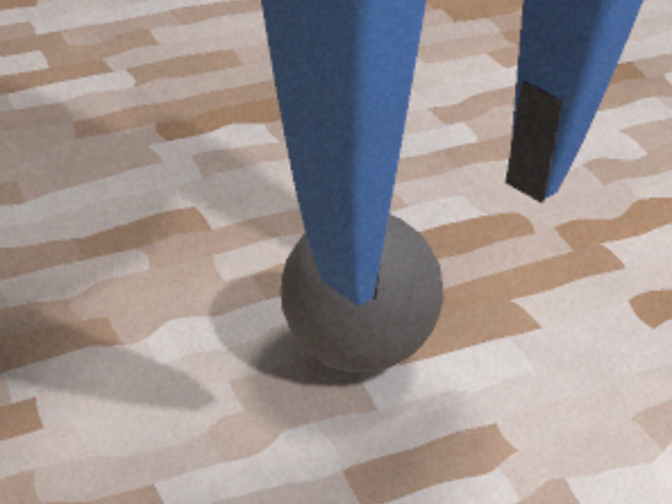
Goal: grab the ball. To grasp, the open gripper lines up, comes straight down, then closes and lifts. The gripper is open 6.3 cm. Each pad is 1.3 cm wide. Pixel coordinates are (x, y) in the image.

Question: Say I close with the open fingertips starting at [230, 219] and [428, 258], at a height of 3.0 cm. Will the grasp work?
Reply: No
